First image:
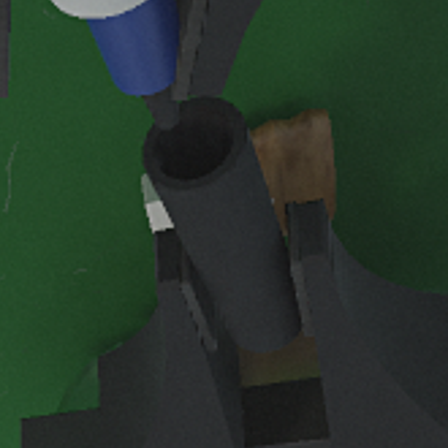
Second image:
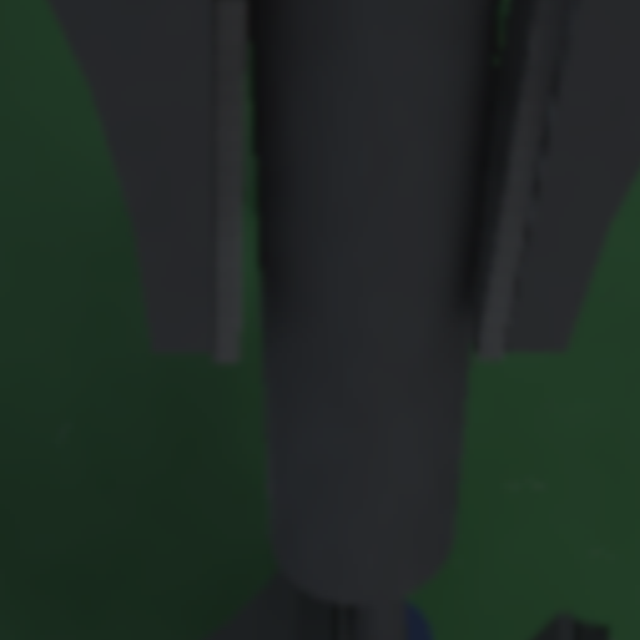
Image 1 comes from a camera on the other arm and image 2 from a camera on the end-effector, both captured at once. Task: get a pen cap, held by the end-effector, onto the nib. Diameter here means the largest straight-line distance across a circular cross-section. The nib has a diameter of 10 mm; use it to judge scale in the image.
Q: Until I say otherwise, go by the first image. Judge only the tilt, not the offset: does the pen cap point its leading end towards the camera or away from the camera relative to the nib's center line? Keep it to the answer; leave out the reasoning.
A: Towards
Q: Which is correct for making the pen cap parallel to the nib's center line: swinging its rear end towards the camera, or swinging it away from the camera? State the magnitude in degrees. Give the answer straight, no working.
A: Towards, 5.4°
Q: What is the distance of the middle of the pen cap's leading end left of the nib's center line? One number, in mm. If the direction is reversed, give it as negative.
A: -2
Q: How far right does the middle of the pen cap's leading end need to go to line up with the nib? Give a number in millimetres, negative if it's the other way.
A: -2
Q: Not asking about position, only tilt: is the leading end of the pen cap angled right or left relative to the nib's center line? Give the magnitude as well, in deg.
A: Left, 3.1°
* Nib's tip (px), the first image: (168, 119)
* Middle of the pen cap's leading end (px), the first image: (193, 143)
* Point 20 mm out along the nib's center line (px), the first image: (200, 215)
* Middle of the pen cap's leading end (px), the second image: (362, 531)
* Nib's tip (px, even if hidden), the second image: (384, 577)
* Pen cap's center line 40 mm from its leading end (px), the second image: (372, 58)
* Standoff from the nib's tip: 6 mm
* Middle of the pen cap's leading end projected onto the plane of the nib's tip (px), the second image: (358, 573)
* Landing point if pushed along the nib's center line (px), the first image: (183, 113)
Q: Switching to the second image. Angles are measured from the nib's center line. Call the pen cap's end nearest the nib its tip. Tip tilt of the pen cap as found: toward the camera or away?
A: As found, the tip is tilted 5.8° toward the camera.
